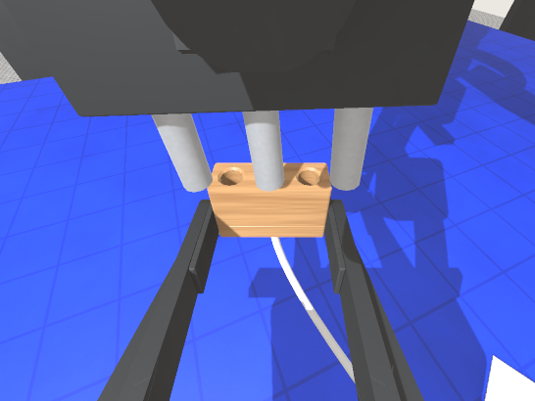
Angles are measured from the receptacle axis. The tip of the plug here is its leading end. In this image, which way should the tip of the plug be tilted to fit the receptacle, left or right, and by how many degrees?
Left, 4 degrees
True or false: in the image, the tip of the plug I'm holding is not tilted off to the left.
True
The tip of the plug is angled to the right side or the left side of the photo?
It is angled to the right side.
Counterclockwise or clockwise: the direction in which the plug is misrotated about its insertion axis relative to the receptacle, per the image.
clockwise
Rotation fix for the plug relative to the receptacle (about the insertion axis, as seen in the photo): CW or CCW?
CCW
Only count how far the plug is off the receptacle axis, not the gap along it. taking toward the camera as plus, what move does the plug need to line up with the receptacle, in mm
-28 mm
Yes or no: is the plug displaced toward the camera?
Yes
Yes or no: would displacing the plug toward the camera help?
No
